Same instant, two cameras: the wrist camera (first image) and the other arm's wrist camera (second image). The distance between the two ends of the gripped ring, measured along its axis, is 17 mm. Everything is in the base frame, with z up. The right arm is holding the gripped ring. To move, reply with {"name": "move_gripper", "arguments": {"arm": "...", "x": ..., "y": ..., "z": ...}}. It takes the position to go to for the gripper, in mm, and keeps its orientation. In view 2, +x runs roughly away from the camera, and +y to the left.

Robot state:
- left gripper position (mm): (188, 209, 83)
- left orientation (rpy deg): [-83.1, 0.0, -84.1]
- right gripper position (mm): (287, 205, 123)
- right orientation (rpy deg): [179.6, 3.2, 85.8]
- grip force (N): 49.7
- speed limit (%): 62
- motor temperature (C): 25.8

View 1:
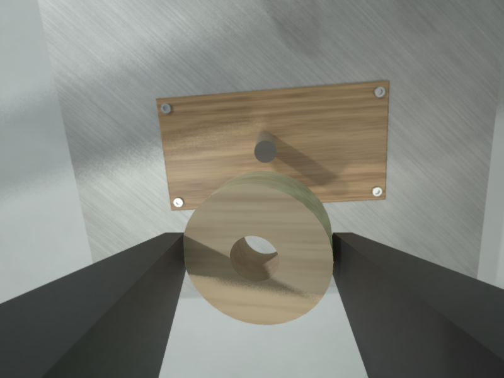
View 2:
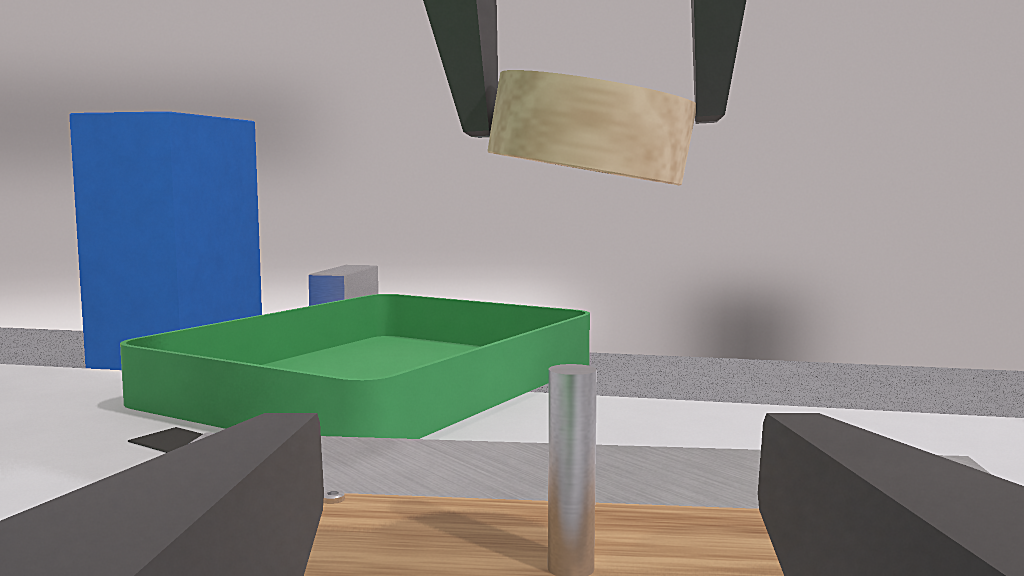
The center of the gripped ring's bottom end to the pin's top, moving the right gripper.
{"name": "move_gripper", "arguments": {"arm": "right", "x": 266, "y": 206, "z": 84}}

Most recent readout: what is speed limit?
62%
